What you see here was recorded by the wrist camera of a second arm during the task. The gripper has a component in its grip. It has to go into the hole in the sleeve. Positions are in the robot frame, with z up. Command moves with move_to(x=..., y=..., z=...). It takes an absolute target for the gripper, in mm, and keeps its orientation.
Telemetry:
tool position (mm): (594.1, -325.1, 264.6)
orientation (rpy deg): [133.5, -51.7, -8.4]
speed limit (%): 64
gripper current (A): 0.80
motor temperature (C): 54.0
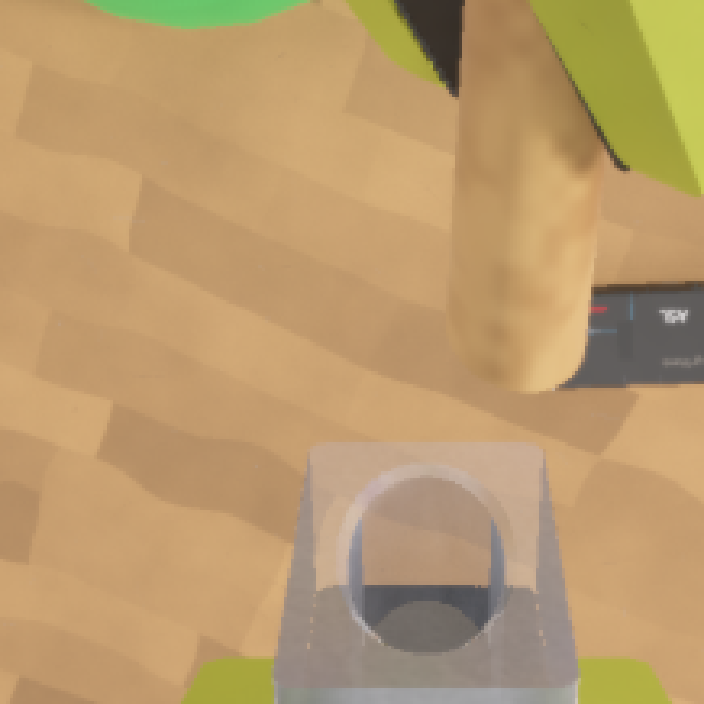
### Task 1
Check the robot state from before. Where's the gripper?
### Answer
(594.1, -325.1, 264.6)
